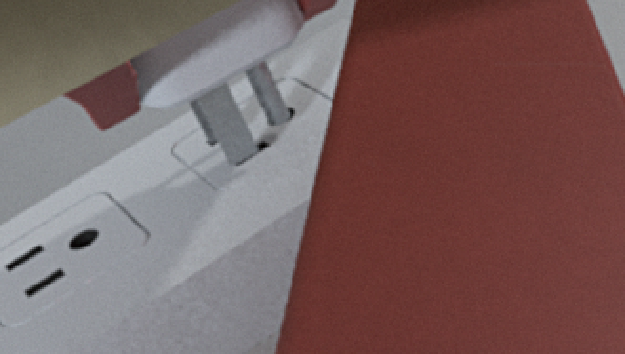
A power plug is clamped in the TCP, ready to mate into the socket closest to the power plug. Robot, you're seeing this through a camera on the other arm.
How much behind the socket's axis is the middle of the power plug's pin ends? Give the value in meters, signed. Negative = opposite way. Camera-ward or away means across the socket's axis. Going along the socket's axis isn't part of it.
-0.0051

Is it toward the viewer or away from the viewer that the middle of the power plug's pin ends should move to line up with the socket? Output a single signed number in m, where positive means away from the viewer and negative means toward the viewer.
0.0051

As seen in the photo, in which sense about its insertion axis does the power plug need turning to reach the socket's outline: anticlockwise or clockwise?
anticlockwise

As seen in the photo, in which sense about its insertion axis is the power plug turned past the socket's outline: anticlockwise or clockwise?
clockwise
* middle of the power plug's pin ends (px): [255, 134]
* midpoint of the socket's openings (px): [257, 130]
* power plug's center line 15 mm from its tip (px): [226, 74]
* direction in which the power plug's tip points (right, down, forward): [0.30, 0.77, 0.56]
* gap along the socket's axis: 0.0022 m
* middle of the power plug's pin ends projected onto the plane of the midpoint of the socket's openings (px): [259, 143]
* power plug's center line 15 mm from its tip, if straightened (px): [226, 73]
